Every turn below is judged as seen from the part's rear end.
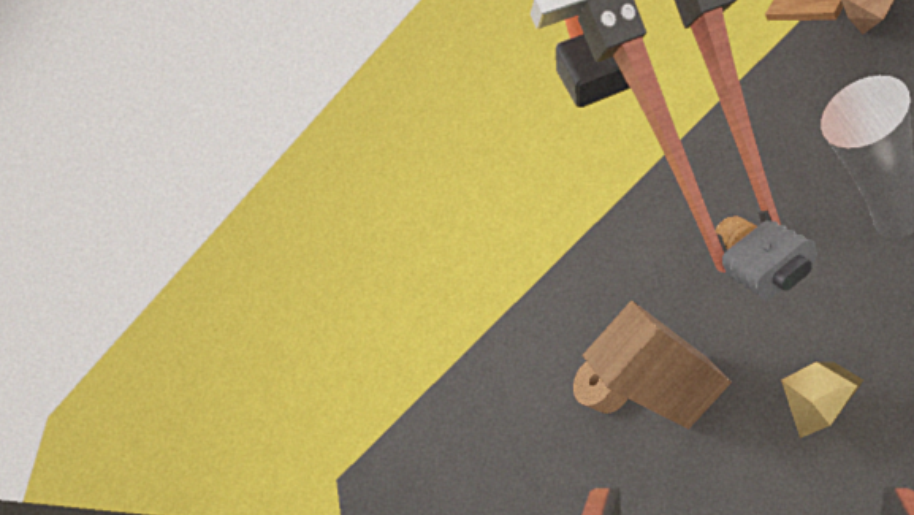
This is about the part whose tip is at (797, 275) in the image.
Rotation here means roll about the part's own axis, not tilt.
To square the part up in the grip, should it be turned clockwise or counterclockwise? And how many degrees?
counterclockwise, 10°

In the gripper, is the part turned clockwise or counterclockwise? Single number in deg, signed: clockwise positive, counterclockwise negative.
+10
